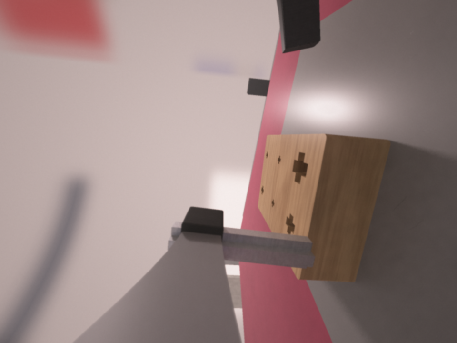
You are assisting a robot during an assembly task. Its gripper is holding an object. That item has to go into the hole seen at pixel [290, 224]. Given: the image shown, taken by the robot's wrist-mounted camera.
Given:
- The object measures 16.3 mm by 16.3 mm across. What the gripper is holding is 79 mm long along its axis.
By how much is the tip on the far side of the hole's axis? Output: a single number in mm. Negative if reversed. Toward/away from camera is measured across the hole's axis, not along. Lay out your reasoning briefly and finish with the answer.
Tip at [307, 252], hole at [290, 224]
Gap along the axis ≈ 7.1 mm
Pushed straight in, it lands at [319, 253]
Its miss has a component of 26.8 px closer to the camera
Scale that way ≈ 0.69 px/mm
Offset = 26.8 / 0.69 = 38.8 mm
Answer: -38.8
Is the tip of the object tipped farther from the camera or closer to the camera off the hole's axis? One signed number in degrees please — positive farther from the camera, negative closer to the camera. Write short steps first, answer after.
If it were straight, the object would be seen about 63° from end-on
It's seen about 63° from end-on
Its back end leans 63 - 63 = 0°
Answer: 0
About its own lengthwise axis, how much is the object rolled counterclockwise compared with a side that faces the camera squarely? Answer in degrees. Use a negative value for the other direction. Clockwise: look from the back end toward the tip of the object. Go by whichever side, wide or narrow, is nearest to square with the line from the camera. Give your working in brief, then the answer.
Across its tip, its midline runs from [305, 263] to [310, 240]
Square to the camera, that would run from [308, 266] to [306, 238]
So it's rolled about 32° clockwise
Answer: -32
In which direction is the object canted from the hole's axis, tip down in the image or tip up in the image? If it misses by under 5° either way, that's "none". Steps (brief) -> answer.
Tip at [307, 252]
50 mm back along its center line: [222, 242]
If it were straight, that would be at [221, 247]
The difference has a component of 4.8 px up in the image
At about 1.91 px/mm, that's 4.8 / 1.91 = 2.5 mm
Its back end leans asin(2.5 / 50) = 3° that way, so its tip points down in the image
Answer: none
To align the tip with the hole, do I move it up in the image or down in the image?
Up
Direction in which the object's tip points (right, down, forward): [0.99, 0.12, 0.03]
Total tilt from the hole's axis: 3°
